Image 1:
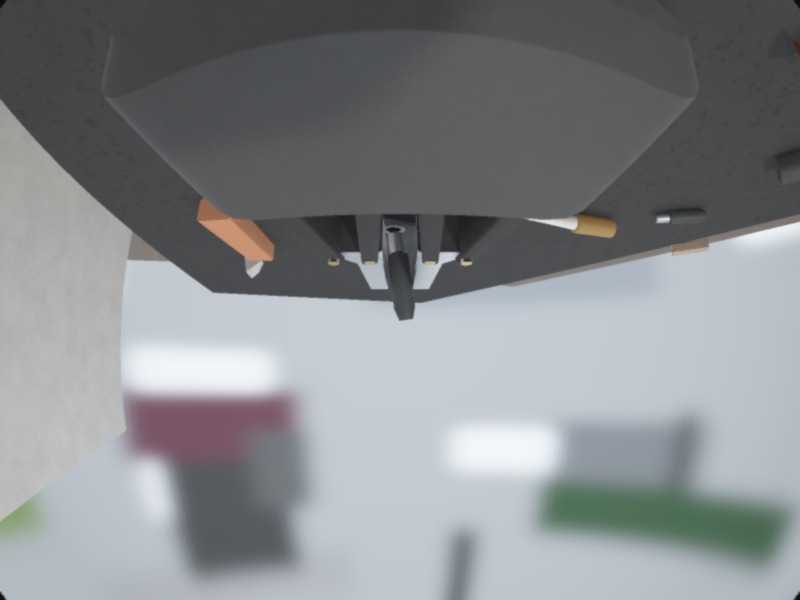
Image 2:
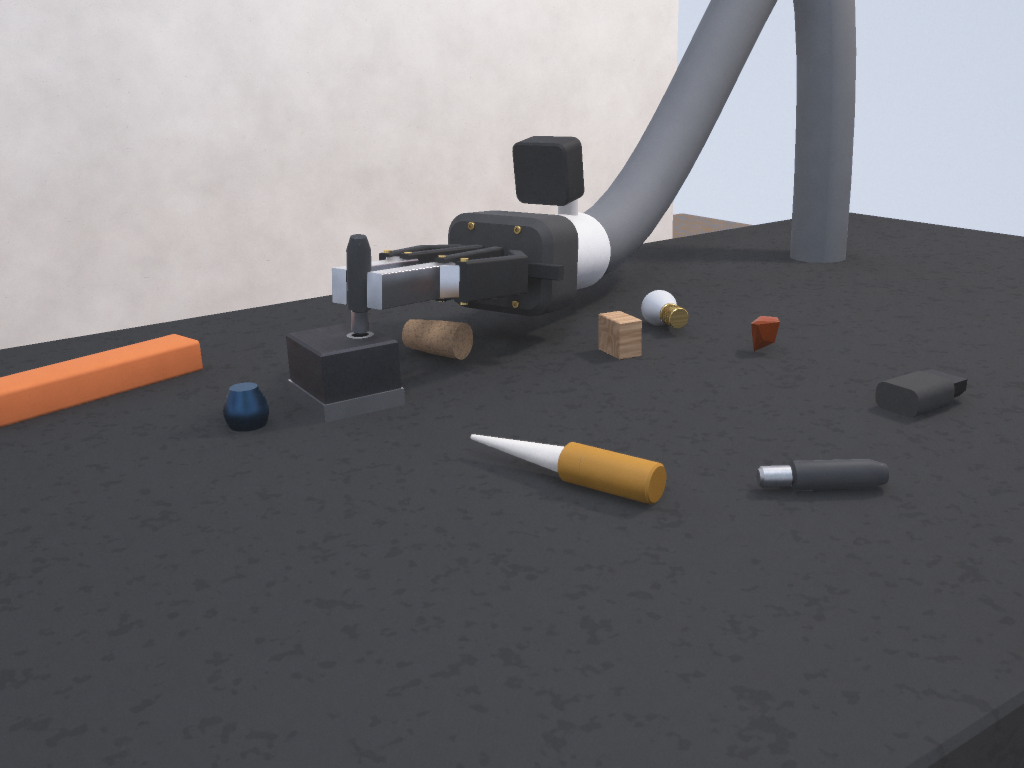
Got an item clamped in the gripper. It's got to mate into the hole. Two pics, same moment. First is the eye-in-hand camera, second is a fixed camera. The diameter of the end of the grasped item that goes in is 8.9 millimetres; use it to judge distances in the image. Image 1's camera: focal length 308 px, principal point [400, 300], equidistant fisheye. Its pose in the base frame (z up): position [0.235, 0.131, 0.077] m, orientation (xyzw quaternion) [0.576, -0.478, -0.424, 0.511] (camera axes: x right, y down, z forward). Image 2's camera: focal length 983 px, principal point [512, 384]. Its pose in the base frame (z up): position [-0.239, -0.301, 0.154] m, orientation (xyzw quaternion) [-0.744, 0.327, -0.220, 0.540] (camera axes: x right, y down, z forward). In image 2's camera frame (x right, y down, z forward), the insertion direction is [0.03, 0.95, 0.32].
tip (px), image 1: [394, 232]
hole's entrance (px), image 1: [393, 229]
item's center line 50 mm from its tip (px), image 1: [405, 316]
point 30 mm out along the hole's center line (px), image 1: [393, 279]
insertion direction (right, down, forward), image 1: [0.00, -0.99, 0.12]
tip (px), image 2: [360, 332]
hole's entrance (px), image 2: [360, 334]
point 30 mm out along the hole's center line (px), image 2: [355, 278]
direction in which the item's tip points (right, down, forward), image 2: [-0.05, 0.90, 0.44]
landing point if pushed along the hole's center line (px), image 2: [360, 335]
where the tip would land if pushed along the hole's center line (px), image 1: [394, 229]

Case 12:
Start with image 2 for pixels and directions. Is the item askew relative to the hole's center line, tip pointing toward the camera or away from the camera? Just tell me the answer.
away

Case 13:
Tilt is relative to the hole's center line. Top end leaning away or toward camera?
toward

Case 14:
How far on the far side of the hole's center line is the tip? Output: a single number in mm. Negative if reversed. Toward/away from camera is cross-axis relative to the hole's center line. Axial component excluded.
-1

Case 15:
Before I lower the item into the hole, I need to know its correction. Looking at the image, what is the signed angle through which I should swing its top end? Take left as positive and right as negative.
3°
